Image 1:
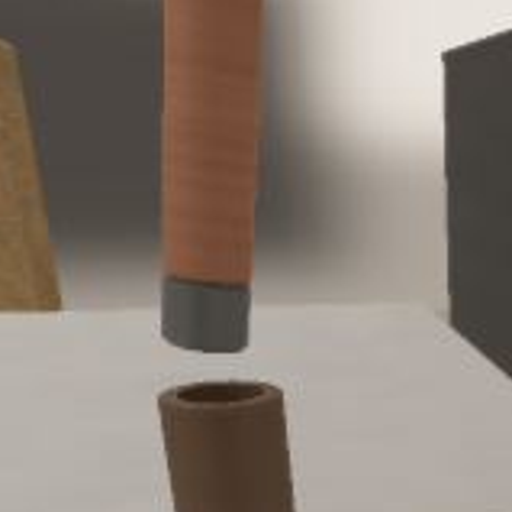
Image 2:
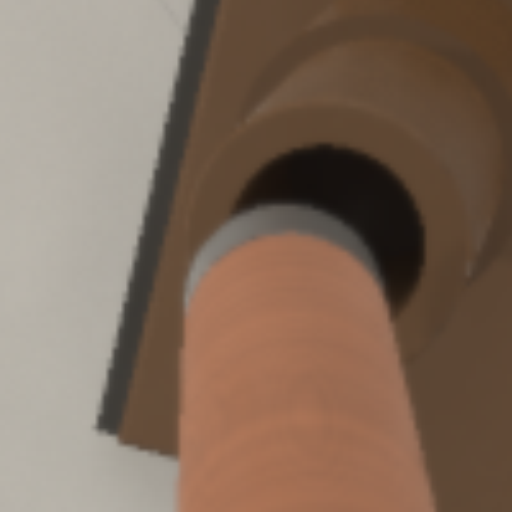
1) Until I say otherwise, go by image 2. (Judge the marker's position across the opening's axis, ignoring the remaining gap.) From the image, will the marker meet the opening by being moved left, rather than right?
No

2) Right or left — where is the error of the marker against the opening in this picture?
Left

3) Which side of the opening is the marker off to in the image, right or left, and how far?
Left, 2.0 mm

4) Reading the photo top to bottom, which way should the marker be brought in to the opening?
Toward the top

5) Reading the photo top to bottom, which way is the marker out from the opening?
Toward the bottom

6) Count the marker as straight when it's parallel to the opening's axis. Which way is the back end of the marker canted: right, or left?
It's canted right.

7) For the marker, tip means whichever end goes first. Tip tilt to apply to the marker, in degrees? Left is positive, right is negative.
-9°

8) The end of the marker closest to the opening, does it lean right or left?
It leans left.
